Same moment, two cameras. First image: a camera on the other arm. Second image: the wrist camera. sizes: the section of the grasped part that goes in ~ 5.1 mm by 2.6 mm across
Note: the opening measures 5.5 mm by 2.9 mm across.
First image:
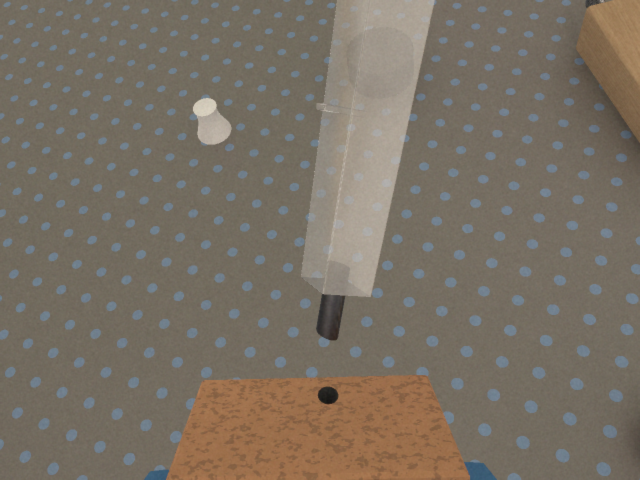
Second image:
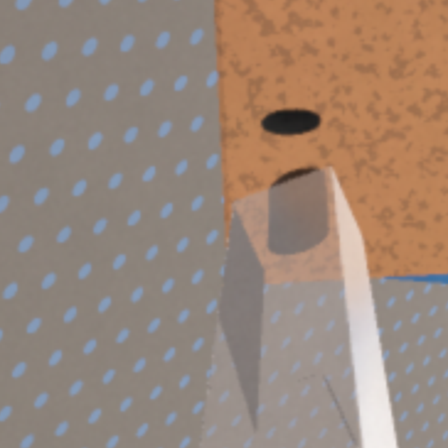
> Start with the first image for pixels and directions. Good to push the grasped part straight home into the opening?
Not yet. Swing the grasped part's back end 10° left and 3° to the near side, pivoting on its tip. Turn it 21° clockwise, as seen from its back end. Then slide it straight in.
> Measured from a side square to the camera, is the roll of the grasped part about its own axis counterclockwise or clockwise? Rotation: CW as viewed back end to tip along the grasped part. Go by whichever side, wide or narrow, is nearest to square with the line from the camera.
counterclockwise
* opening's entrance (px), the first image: (328, 395)
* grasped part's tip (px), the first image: (326, 334)
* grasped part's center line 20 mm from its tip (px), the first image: (351, 191)
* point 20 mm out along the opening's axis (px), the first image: (325, 258)
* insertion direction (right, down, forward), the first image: [0.02, 0.97, 0.23]
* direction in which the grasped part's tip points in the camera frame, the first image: [-0.16, 0.97, 0.18]
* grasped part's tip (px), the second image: (297, 182)
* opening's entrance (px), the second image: (291, 122)
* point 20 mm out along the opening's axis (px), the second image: (307, 264)
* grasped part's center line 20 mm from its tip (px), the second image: (299, 303)
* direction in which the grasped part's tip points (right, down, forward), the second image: [-0.02, -0.32, 0.95]
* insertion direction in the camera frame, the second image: [-0.08, -0.49, 0.87]
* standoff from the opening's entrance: 9 mm
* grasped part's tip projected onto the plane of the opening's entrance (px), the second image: (290, 122)
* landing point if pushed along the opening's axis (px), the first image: (327, 395)
